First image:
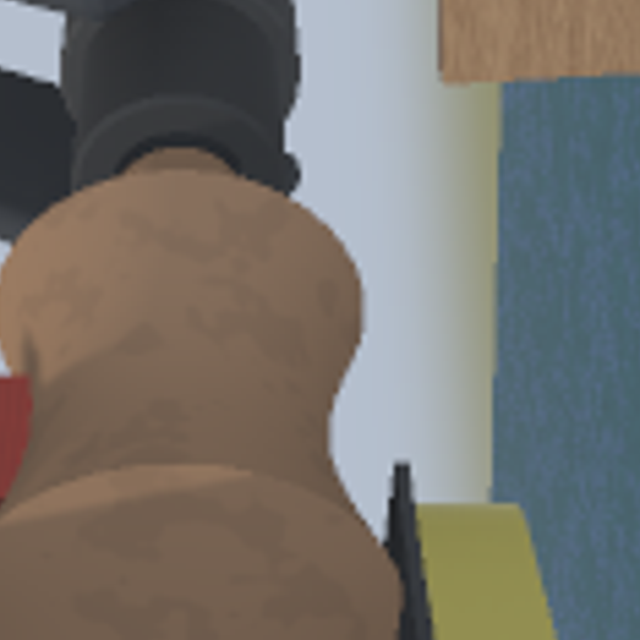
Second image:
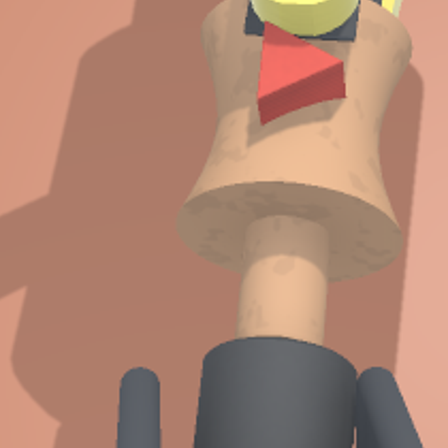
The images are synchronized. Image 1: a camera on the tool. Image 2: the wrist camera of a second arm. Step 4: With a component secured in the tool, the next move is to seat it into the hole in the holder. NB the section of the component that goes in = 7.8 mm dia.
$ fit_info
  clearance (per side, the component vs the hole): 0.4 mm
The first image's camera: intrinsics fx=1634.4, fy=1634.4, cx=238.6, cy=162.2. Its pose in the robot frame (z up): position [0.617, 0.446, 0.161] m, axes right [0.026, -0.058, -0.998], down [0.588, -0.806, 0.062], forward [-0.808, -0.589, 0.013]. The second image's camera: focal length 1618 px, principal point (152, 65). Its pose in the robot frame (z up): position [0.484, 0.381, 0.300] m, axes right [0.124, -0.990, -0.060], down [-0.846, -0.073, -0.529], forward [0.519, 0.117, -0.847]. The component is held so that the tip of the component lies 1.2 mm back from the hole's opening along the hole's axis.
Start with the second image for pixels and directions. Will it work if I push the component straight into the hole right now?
Yes. It's lined up and straight, so guide it straight in.

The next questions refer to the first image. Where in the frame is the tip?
(180, 196)

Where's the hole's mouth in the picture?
(179, 188)

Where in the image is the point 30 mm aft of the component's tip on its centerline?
(177, 586)

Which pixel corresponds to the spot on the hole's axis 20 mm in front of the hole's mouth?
(178, 418)

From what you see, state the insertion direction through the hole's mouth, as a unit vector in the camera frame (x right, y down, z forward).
[-0.03, -0.59, 0.81]

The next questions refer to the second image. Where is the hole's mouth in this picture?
(280, 365)

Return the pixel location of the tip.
(277, 352)

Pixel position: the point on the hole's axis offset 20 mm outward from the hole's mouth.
(298, 164)

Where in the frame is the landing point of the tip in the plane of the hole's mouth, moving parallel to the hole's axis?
(276, 365)

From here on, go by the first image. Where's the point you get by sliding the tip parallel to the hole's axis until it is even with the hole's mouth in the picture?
(180, 184)

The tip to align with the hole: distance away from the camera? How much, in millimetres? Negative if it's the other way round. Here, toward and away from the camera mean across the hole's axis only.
0.3
